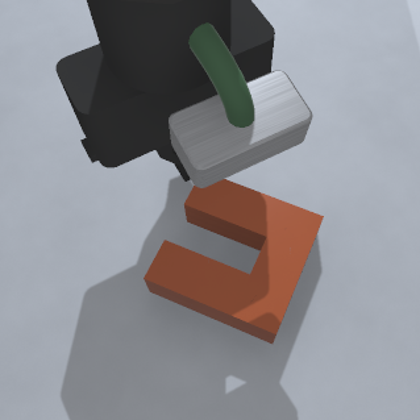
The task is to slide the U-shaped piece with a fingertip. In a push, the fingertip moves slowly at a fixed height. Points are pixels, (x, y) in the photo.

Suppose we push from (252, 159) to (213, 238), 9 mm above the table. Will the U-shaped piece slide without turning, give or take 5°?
No
